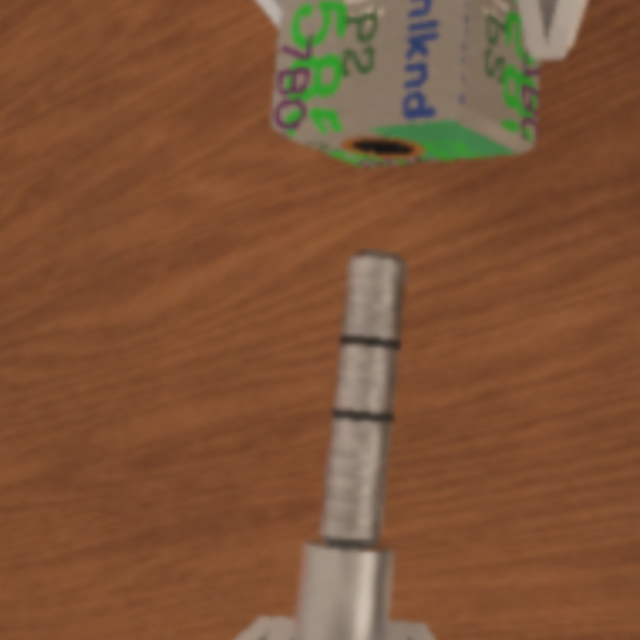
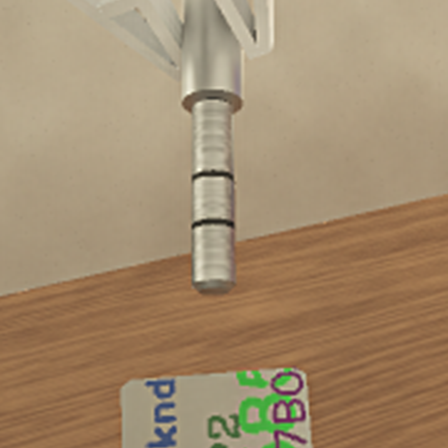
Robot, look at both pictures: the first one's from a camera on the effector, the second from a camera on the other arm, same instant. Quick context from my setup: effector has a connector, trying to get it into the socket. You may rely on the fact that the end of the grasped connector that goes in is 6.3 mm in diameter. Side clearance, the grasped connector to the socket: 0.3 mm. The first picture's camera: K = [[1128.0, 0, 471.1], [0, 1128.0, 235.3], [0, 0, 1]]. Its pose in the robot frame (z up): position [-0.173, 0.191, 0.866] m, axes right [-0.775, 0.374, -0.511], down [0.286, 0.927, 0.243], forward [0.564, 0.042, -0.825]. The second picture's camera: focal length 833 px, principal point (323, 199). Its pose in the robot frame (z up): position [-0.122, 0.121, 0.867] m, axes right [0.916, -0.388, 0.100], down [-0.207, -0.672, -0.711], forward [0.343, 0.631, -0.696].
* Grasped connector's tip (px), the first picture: (379, 253)
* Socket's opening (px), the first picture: (383, 147)
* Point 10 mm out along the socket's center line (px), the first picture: (376, 236)
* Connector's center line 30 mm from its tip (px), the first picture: (349, 544)
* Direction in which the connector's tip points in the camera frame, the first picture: [0.09, -0.98, 0.15]
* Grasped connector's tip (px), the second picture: (213, 291)
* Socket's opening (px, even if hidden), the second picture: (235, 380)
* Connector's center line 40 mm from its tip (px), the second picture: (212, 47)
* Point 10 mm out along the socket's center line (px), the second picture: (231, 310)
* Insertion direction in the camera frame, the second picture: [0.09, 0.93, -0.35]
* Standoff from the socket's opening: 12.4 mm
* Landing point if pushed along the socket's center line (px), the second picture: (218, 378)
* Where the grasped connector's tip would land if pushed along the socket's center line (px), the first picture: (387, 139)
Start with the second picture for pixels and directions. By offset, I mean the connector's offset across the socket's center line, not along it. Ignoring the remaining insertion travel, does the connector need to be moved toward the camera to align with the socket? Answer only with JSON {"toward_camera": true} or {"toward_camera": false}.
{"toward_camera": false}
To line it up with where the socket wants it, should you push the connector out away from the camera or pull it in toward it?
Push out
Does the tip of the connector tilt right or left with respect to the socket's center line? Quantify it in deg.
Left, 2°
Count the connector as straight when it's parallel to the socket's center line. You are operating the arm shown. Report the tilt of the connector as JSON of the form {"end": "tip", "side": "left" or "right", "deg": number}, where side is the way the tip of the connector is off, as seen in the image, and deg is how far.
{"end": "tip", "side": "left", "deg": 2}
